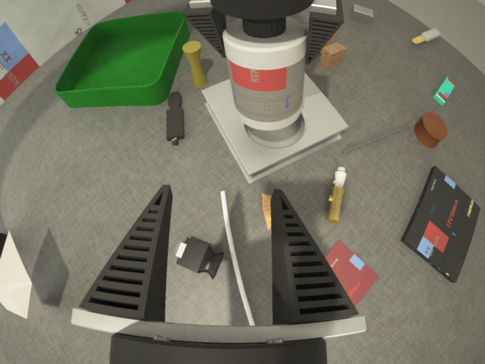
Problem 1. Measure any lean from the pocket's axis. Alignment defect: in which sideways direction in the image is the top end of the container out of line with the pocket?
Left
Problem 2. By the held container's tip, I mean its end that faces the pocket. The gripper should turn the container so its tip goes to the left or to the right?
So the tip goes to the left.
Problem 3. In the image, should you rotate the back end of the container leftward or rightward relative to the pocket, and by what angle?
Rightward, 6°
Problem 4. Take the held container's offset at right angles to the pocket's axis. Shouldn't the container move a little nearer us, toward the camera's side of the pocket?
No
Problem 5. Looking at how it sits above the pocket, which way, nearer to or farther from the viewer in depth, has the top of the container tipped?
Away from the viewer
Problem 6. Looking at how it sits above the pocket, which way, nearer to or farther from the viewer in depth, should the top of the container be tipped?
Toward the viewer
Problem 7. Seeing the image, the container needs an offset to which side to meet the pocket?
The right
